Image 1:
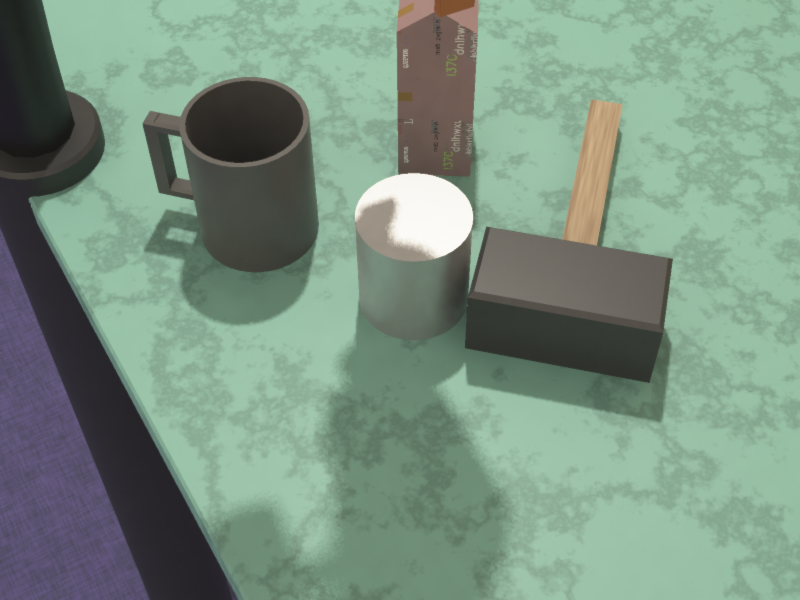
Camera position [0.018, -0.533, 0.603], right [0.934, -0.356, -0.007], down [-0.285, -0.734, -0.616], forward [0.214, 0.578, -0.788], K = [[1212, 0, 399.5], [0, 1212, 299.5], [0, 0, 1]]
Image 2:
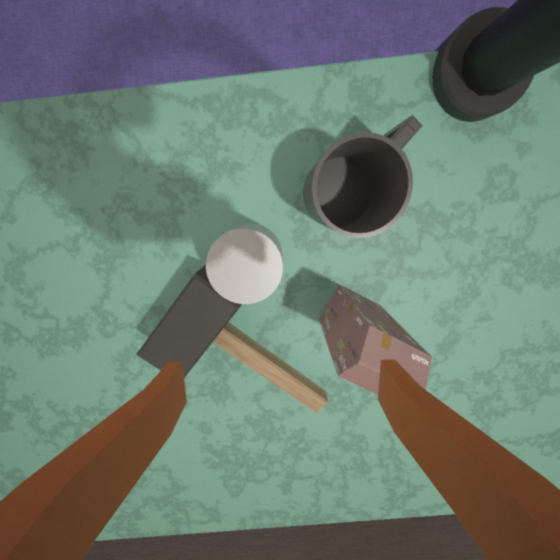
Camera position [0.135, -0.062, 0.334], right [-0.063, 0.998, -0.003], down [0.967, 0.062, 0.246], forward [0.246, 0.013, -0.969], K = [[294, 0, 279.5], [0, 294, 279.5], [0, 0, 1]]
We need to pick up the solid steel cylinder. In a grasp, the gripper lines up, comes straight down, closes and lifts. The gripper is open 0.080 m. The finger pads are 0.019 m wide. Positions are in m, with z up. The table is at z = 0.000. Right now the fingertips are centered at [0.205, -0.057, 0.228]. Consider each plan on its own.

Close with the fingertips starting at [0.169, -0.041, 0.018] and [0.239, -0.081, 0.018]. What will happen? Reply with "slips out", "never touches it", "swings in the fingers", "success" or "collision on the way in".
slips out

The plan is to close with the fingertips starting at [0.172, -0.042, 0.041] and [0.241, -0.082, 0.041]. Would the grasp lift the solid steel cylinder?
No

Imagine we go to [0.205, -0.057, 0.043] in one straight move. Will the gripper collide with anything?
Yes
